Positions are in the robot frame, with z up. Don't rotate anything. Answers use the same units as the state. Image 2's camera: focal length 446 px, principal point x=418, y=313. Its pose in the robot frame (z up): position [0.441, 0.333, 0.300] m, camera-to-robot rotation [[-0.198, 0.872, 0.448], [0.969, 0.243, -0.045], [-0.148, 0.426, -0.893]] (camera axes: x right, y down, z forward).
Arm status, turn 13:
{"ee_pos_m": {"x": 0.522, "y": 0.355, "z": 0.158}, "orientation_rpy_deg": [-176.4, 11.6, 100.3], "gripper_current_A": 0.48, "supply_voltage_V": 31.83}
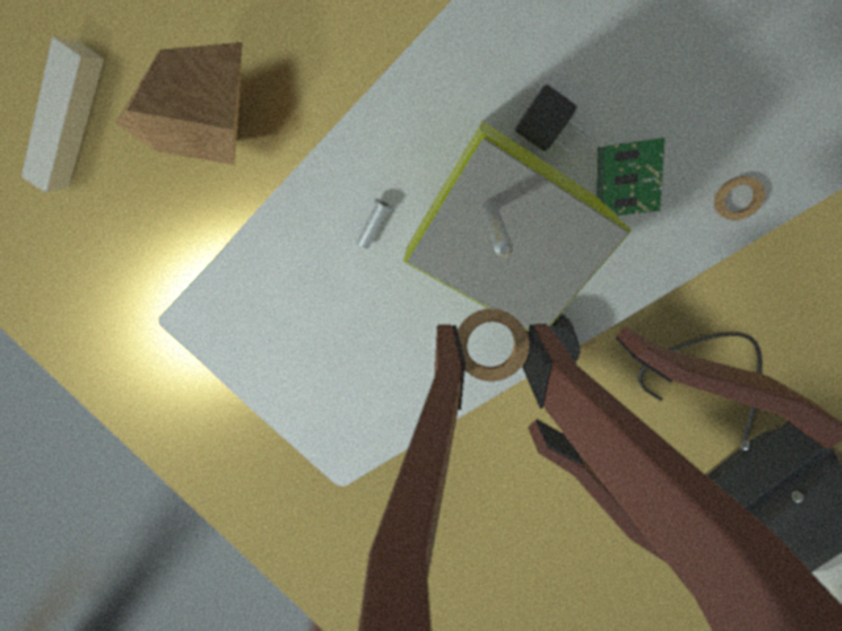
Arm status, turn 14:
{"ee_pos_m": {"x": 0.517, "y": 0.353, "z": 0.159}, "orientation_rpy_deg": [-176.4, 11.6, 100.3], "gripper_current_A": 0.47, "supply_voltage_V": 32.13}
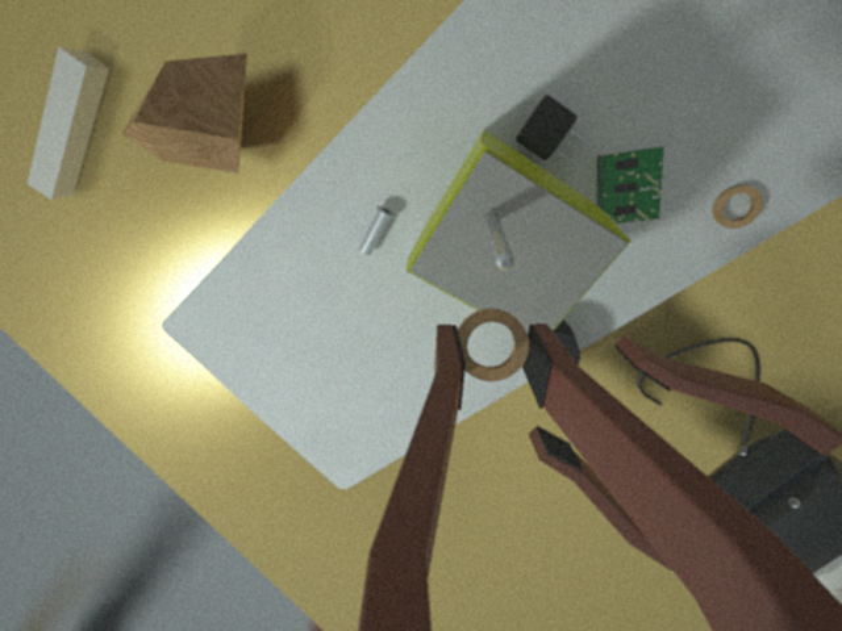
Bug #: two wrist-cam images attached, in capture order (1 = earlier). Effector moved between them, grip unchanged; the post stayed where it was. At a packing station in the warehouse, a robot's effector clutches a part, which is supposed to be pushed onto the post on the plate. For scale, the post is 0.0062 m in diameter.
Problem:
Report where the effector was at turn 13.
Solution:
{"x": 0.522, "y": 0.355, "z": 0.158}
